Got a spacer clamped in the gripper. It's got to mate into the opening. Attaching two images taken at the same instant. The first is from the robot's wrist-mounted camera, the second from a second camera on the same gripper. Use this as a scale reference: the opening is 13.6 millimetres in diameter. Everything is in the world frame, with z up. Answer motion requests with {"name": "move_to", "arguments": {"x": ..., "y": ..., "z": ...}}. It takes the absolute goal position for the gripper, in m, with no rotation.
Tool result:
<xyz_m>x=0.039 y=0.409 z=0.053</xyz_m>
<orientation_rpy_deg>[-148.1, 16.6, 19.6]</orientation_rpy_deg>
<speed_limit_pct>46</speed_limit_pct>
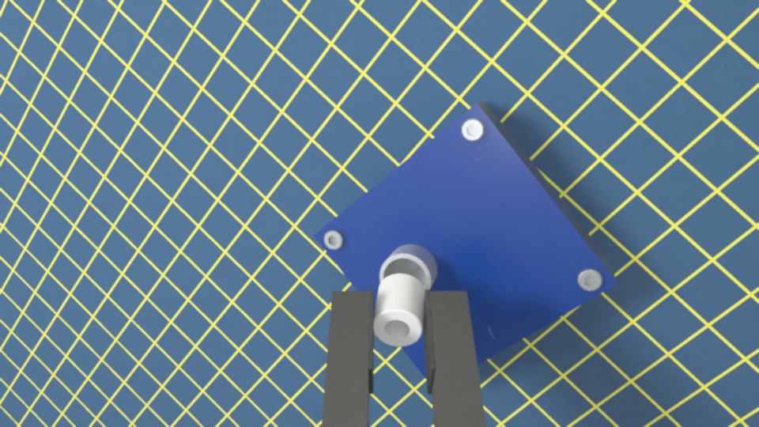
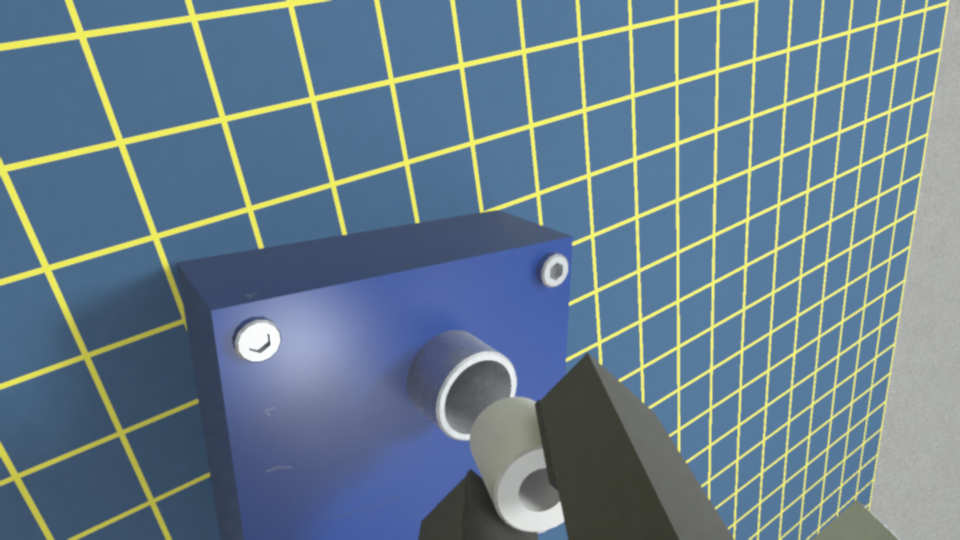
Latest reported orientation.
[-148.1, 16.6, 19.6]

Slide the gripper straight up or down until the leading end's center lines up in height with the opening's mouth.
{"name": "move_to", "arguments": {"x": 0.039, "y": 0.409, "z": 0.043}}
